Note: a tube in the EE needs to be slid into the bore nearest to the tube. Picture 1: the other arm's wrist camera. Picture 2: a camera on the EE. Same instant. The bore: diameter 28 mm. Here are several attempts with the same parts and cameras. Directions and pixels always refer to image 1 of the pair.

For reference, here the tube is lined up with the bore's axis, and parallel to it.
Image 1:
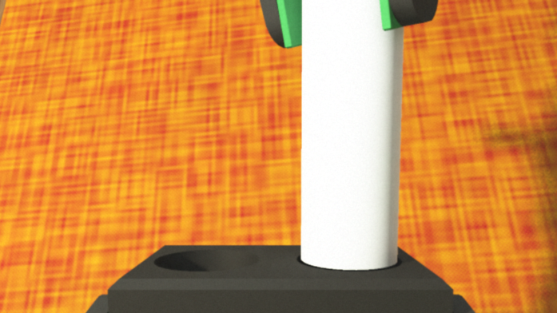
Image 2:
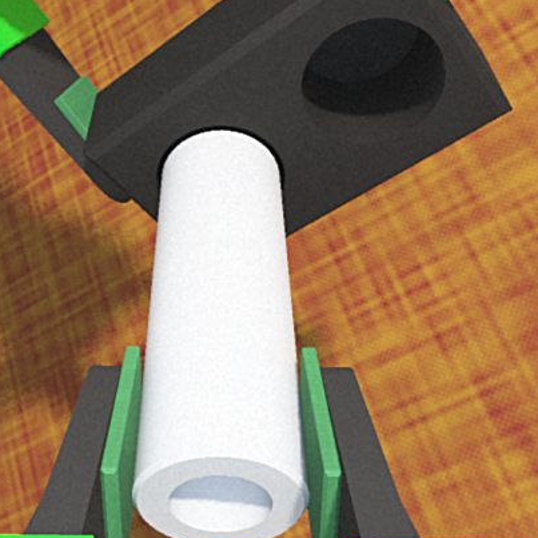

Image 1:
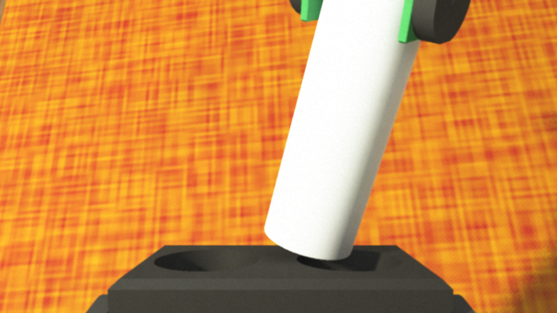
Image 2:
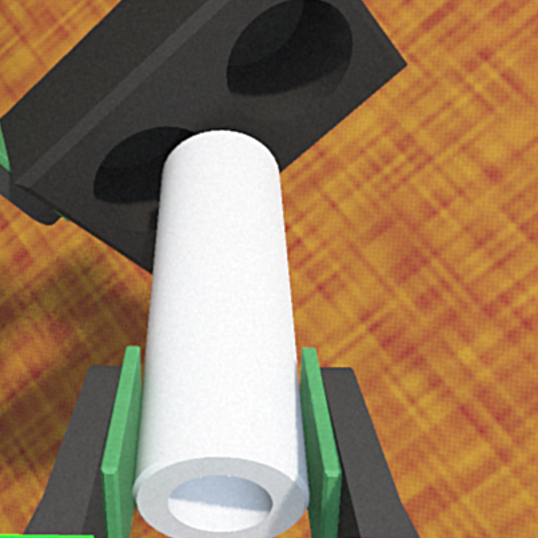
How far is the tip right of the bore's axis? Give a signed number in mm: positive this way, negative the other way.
-11.2

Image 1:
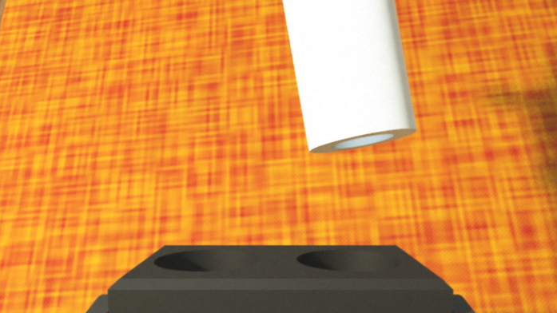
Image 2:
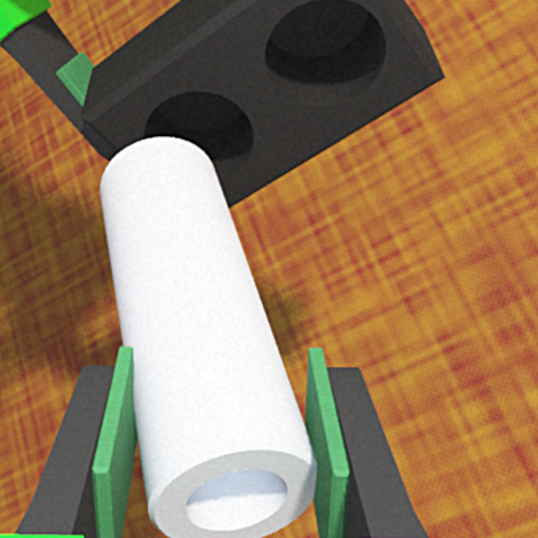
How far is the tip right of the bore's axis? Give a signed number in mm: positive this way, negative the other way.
2.8

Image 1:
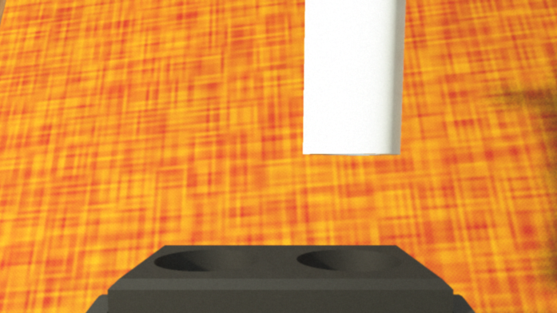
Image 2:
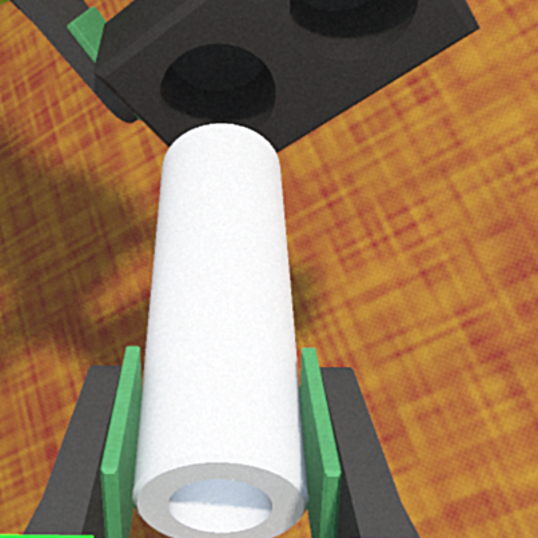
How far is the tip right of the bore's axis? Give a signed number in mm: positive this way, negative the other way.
0.2

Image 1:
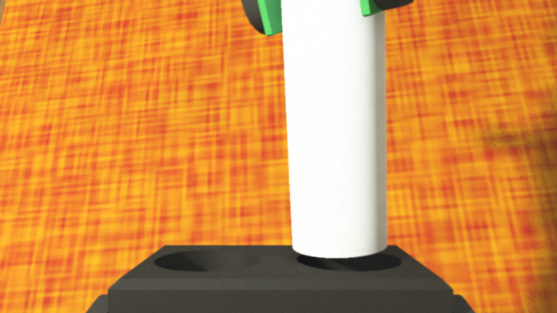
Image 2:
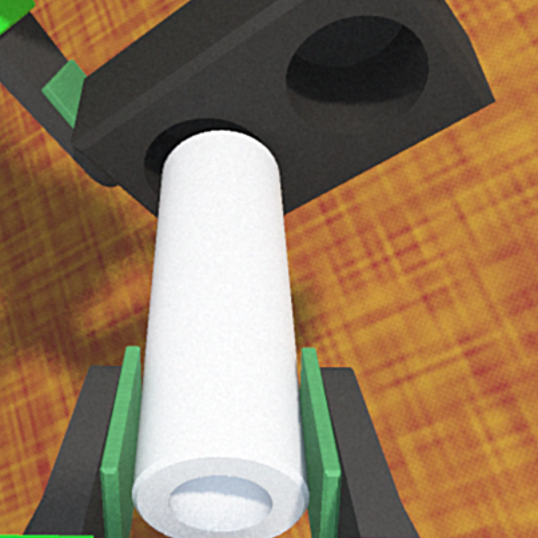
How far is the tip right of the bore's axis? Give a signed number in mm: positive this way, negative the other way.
-2.5

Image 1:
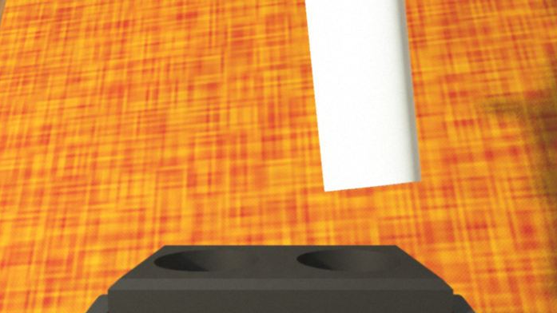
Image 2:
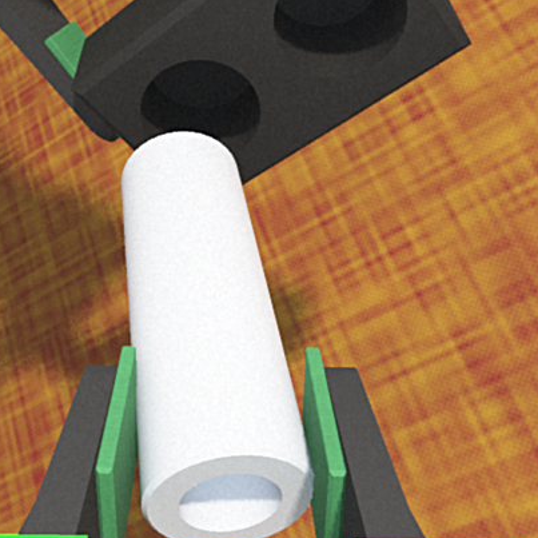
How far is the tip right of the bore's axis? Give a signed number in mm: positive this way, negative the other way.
5.9
